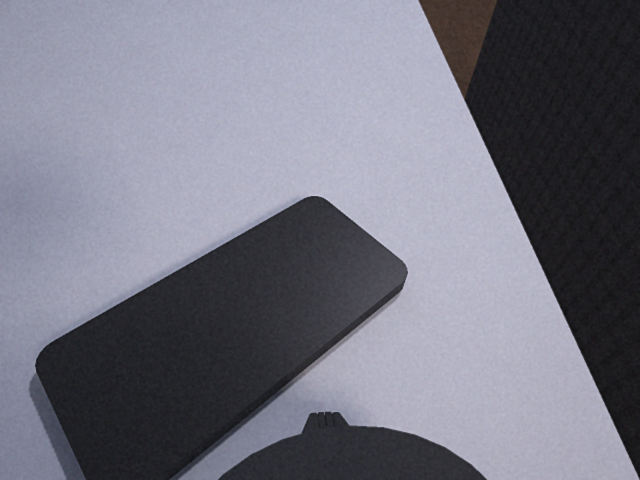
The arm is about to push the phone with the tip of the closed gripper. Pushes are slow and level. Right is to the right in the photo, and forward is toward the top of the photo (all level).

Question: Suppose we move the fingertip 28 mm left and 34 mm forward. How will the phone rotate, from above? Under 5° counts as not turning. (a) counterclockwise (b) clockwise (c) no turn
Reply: c
